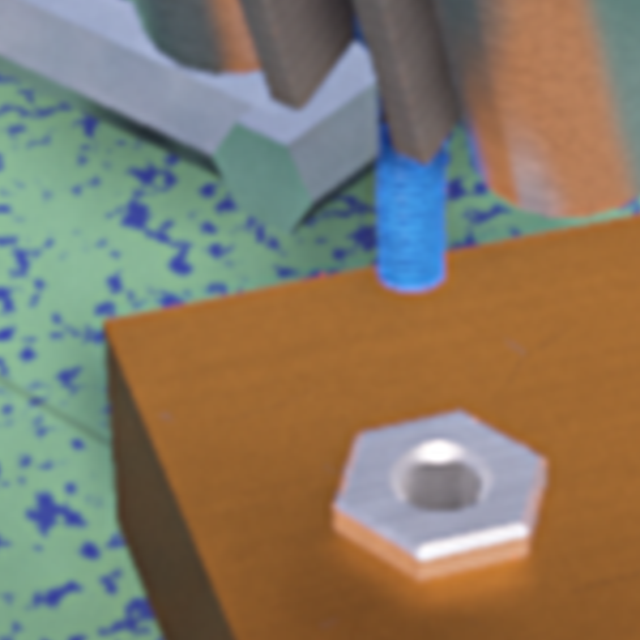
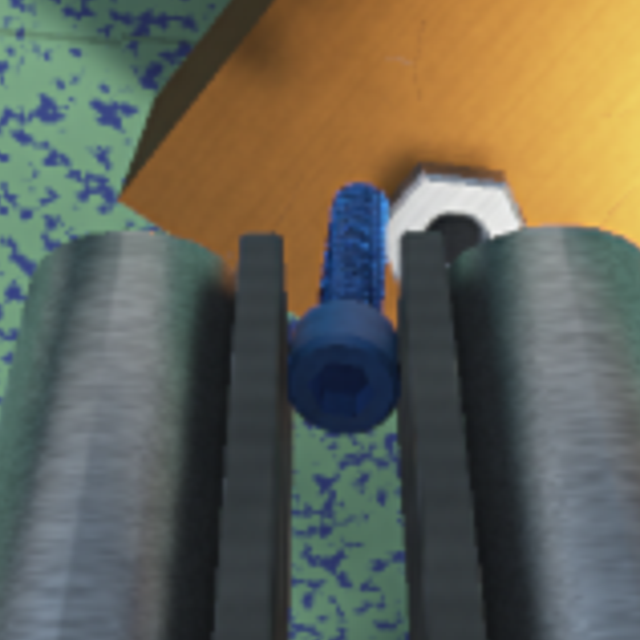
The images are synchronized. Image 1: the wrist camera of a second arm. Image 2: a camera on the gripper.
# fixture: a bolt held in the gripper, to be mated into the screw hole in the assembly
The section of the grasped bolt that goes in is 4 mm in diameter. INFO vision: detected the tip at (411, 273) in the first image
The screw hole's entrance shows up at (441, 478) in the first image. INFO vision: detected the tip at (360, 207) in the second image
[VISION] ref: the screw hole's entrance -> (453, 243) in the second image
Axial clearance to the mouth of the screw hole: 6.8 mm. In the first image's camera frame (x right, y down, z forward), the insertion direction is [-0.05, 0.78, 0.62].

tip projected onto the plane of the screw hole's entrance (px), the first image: (410, 363)
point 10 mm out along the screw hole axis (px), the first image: (444, 342)
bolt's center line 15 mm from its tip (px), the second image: (346, 340)
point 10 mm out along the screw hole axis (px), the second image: (466, 330)

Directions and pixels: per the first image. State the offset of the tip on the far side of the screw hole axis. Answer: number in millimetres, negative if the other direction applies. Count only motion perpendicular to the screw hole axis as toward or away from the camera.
10

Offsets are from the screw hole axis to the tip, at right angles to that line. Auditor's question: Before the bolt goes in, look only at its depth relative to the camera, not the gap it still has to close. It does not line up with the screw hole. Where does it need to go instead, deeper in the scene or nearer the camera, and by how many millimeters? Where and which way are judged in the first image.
Nearer the camera, 10 mm
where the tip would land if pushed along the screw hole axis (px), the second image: (359, 156)
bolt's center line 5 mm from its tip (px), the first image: (411, 200)

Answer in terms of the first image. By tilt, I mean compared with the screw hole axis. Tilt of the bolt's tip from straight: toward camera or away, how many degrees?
Toward, 5°

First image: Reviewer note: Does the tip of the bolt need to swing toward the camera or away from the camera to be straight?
The tip needs to swing 5° away from the camera.
